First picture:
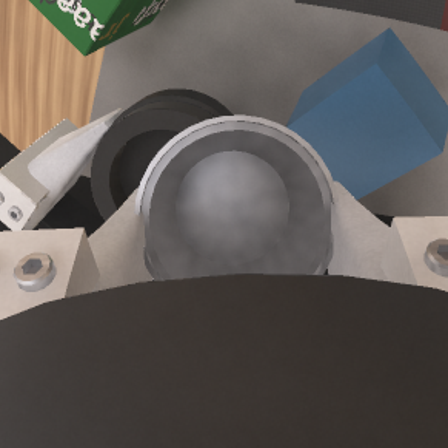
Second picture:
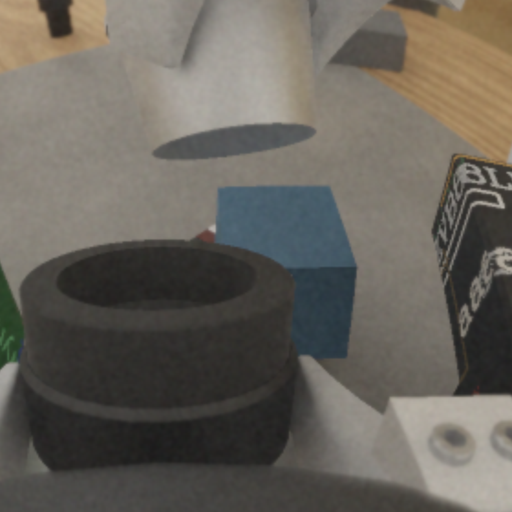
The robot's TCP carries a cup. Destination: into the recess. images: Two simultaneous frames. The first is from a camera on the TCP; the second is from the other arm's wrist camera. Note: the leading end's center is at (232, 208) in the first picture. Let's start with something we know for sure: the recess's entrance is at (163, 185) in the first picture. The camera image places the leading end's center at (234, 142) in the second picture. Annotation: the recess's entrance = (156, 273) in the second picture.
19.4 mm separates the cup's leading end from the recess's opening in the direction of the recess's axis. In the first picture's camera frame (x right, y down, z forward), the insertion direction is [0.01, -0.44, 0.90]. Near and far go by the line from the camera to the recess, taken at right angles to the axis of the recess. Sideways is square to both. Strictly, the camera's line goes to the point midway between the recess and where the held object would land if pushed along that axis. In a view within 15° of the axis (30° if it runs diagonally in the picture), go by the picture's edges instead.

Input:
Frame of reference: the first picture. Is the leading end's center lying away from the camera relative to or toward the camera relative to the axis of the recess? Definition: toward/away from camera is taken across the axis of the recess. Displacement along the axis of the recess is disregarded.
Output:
Toward
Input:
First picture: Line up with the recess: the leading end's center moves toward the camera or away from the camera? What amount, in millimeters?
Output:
Away, 8 mm
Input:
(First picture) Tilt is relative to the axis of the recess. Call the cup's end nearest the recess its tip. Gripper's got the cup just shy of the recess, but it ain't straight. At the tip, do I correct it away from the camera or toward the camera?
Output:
Toward
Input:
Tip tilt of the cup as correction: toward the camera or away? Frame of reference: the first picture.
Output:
As correction, the tip should be tilted 18° toward the camera.
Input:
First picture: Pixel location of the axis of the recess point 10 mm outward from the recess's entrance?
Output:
(156, 198)
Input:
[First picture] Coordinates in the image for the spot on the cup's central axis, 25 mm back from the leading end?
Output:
(237, 220)
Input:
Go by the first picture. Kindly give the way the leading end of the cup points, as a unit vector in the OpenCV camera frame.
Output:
[-0.09, -0.15, 0.99]
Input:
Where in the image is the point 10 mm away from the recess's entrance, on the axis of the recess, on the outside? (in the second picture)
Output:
(155, 211)
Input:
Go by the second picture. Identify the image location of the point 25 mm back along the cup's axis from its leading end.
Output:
(211, 16)
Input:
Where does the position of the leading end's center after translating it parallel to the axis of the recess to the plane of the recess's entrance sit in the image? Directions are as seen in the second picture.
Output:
(231, 247)
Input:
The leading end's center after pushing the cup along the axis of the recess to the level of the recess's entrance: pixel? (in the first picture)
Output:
(236, 181)
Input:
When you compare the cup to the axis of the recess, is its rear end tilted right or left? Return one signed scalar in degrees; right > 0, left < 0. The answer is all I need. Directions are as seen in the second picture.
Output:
-9
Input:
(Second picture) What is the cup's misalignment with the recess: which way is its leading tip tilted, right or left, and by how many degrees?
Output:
Right, 9 degrees
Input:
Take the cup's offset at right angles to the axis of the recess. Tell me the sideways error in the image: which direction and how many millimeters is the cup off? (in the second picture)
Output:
Right, 13 mm
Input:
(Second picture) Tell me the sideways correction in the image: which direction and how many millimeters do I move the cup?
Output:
Left, 13 mm
